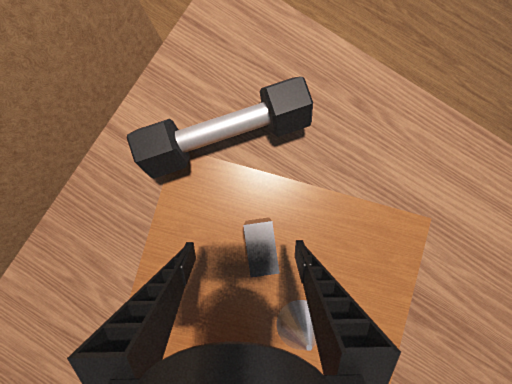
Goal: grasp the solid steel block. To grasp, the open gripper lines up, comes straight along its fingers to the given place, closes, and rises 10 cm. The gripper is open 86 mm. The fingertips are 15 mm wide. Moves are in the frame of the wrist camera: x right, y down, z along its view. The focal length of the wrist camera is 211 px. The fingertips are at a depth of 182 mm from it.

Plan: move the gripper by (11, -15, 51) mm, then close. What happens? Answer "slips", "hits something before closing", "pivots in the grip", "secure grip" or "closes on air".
secure grip

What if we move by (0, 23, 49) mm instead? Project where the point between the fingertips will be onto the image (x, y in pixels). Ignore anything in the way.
(247, 257)

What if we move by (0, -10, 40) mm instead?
(246, 229)

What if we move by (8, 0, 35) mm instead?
(254, 240)

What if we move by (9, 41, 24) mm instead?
(255, 285)
